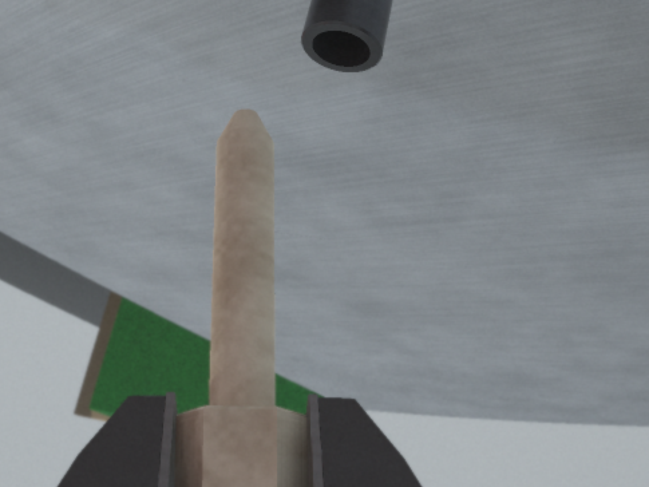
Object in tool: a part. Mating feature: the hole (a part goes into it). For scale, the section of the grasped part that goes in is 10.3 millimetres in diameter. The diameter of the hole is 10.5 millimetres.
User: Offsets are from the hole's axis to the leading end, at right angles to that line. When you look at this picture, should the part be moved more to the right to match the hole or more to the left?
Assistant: right
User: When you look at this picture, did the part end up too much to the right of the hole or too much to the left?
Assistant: left
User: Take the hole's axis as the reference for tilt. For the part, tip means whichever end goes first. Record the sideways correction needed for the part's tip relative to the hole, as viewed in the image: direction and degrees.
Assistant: Right, 13°
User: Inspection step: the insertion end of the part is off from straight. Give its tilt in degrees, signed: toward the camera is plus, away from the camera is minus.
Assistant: -2°
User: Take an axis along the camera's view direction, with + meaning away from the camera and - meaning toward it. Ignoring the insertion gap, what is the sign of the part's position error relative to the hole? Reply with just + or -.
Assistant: +
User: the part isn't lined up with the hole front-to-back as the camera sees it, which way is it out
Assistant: back, away from the camera
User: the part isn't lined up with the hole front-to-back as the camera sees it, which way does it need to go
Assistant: forward, toward the camera
